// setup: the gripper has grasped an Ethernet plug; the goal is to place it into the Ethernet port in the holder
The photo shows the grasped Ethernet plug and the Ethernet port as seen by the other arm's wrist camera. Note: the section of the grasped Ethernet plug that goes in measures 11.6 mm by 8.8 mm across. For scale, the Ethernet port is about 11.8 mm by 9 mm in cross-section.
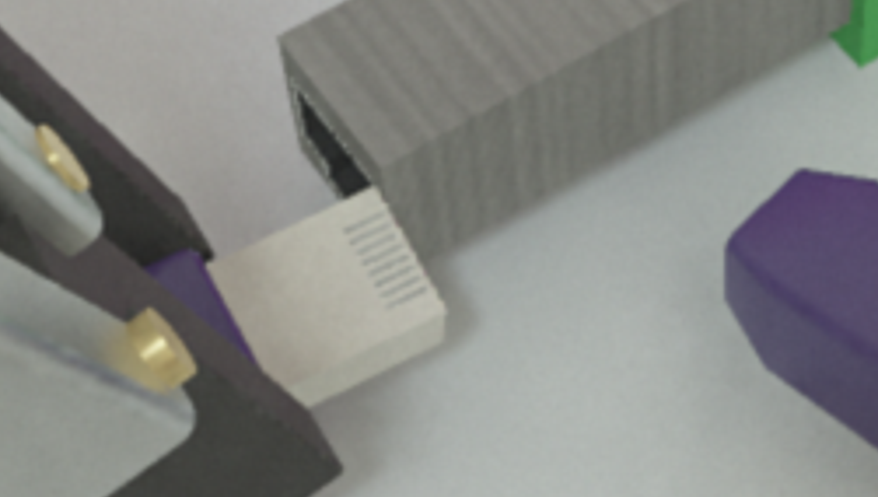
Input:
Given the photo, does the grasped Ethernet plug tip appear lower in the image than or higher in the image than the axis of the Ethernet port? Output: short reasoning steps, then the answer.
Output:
Tip at (410, 263), Ethernet port at (338, 158)
Gap along the axis ≈ 0.6 mm
Pushed straight in, it lands at (417, 260)
Its miss has a component of 127.5 px toward the bottom of the picture
Scale that way ≈ 12.76 px/mm
Offset = 127.5 / 12.76 = 10.0 mm
Answer: lower
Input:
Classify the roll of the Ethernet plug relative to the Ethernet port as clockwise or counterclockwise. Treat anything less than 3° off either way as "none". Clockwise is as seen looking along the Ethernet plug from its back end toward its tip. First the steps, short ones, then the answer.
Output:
Across its tip, its midline runs from (376, 202) to (446, 325)
Matched to the Ethernet port, that would run from (376, 211) to (445, 317)
So it's rolled about 13° clockwise
Answer: clockwise
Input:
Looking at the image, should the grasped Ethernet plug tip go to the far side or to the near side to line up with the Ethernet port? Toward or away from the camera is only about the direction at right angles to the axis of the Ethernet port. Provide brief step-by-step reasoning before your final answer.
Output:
Tip at (410, 263), Ethernet port at (338, 158)
Gap along the axis ≈ 0.6 mm
Pushed straight in, it lands at (417, 260)
Its miss has a component of 19.3 px to the near side
Scale that way ≈ 2.97 px/mm
Offset = 19.3 / 2.97 = 6.5 mm
Answer: far side
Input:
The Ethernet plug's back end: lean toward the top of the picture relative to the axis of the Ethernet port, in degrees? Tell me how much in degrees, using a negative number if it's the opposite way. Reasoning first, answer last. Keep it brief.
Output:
Tip at (410, 263)
10 mm back along its center line: (295, 319)
If it were straight, that would be at (300, 326)
The difference has a component of 8.4 px toward the top of the picture
At about 13.05 px/mm, that's 8.4 / 13.05 = 0.6 mm
Its back end leans asin(0.6 / 10) = 3° that way, so its tip points toward the bottom of the picture
Answer: 3
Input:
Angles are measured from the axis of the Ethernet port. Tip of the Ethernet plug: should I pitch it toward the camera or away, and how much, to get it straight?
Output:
Away, 3°
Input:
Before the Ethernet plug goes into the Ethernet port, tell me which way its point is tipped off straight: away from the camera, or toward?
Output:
Toward
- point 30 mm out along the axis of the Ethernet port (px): (4, 341)
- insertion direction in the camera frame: [0.83, -0.49, 0.28]
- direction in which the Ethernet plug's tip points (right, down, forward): [0.87, -0.44, 0.24]
